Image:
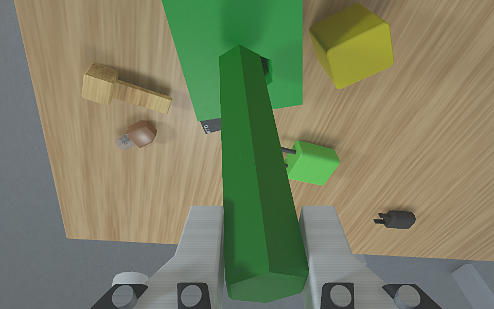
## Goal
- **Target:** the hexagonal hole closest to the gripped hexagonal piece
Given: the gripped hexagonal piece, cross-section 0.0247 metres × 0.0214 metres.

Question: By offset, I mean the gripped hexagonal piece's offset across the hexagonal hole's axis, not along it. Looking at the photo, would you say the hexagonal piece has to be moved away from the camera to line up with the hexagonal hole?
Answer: Yes

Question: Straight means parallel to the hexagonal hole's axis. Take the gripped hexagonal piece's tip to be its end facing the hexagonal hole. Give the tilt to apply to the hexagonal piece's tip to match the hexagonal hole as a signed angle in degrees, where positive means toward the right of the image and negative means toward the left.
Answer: -2°

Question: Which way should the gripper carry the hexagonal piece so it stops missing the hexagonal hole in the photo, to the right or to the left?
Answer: It should carry it to the right.

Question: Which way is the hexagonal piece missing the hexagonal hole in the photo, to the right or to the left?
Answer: It's missing it to the left.

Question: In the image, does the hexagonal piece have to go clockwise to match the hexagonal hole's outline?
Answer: No.

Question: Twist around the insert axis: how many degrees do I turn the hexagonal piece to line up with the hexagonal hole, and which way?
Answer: 6°, counterclockwise

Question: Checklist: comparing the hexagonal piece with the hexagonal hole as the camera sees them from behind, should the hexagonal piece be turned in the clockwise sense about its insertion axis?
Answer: No

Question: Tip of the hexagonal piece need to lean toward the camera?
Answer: No

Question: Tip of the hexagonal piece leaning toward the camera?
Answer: Yes
